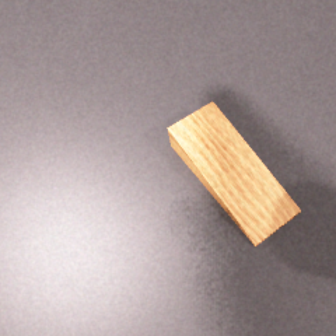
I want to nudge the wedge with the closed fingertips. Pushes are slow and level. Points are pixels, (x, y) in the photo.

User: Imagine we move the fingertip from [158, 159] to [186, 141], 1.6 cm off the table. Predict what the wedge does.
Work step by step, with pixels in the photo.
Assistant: In the photo, it goes mostly right.
The center of mass is at [221, 159]. Projected to the push's height, it's at [221, 154].
The push's line passes above the center of mass.
Pushing right, above the center of mass, turns it clockwise.
Answer: It slides, and turns clockwise by about 10° (seen from above).
